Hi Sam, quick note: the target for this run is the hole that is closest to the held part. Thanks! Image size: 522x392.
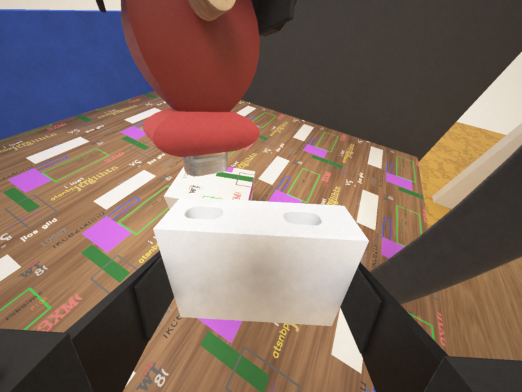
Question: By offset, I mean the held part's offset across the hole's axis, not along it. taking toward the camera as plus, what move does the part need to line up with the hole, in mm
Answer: -2.6 mm
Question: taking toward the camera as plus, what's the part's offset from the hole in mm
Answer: +2.6 mm
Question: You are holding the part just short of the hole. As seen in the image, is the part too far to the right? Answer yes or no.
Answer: Yes
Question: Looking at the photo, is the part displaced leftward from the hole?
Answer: No
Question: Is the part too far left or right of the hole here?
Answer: right
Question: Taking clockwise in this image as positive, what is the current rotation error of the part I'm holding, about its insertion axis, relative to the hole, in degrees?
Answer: -38°
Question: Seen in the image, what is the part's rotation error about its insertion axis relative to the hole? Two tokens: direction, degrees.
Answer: anticlockwise 38
